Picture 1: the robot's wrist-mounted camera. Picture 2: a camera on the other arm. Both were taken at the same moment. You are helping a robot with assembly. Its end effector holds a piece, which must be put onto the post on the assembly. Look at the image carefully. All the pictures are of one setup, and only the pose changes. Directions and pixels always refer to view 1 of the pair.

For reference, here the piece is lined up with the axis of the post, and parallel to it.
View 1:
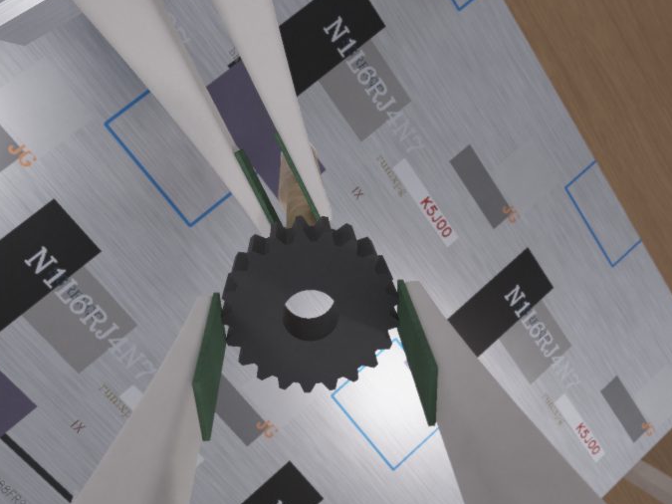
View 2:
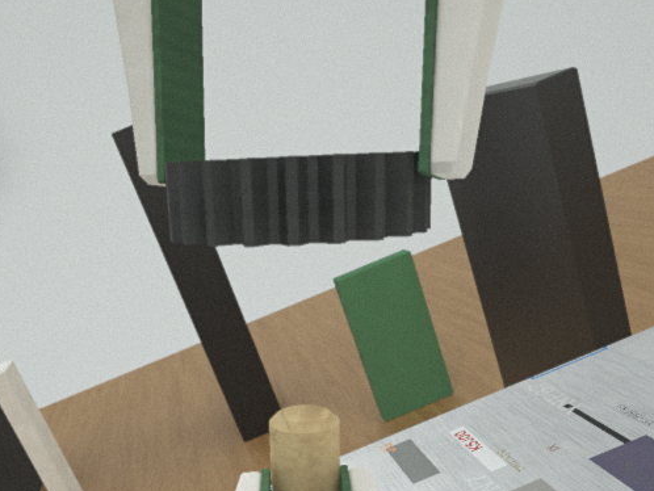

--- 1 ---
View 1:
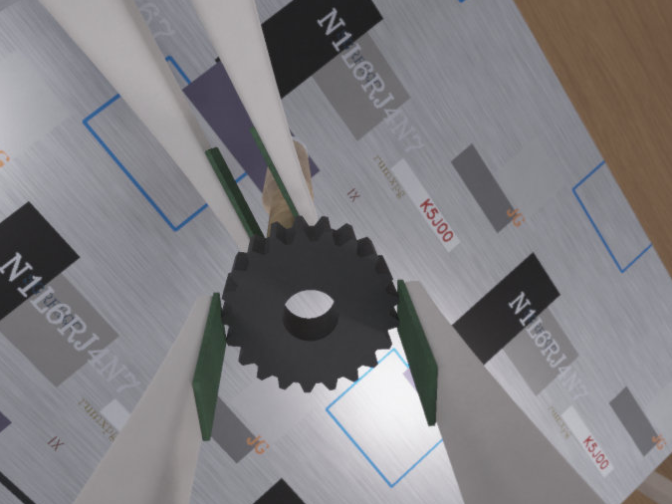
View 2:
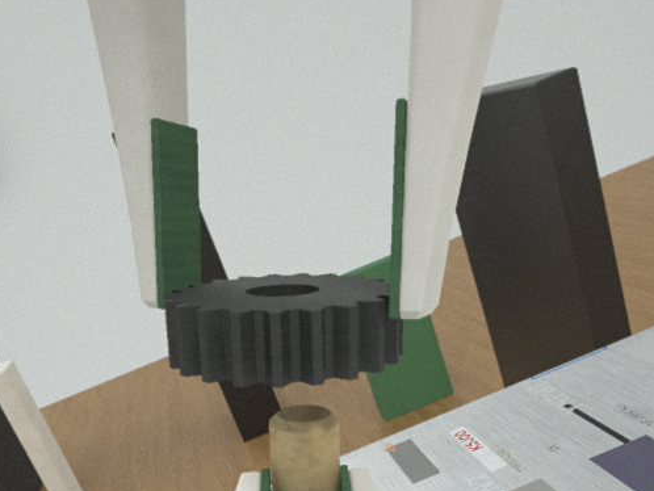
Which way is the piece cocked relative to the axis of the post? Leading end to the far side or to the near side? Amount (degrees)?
0°
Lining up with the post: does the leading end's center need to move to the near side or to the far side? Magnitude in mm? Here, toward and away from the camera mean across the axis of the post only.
4.5 mm to the near side
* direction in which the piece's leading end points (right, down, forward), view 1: [0.00, -0.33, 0.95]

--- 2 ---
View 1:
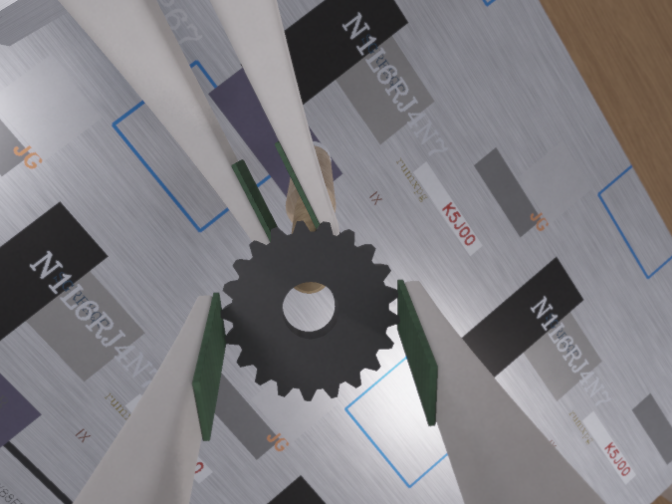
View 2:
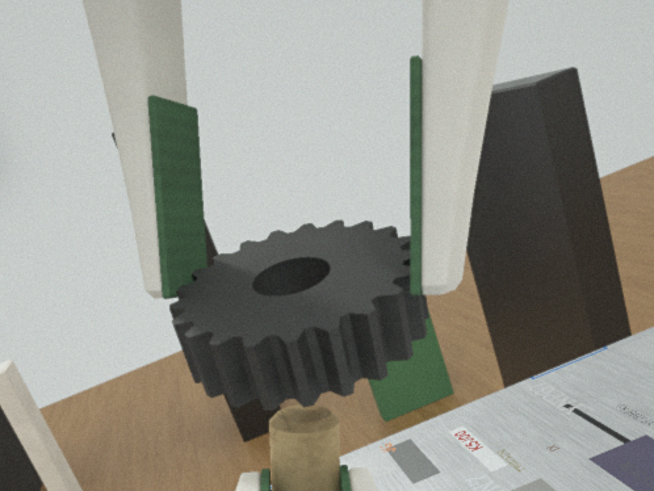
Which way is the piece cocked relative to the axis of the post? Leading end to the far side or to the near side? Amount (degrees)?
21° to the far side
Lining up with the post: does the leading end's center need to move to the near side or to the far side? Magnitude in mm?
2.2 mm to the near side
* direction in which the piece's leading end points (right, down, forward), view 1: [-0.01, 0.02, 1.00]

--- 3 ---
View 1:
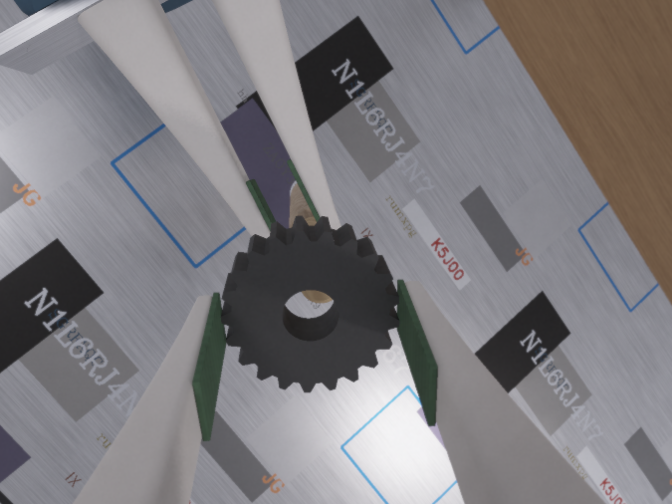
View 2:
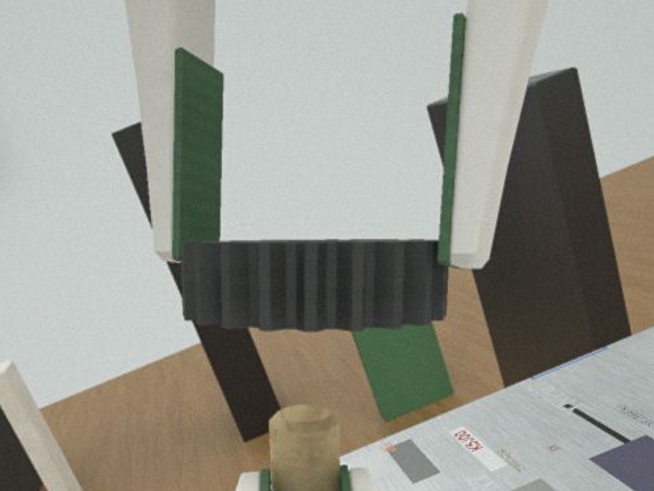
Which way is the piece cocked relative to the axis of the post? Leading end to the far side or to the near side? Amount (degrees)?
5° to the near side
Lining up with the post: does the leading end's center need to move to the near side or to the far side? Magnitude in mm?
4.1 mm to the far side
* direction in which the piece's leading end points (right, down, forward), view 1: [-0.01, -0.33, 0.95]
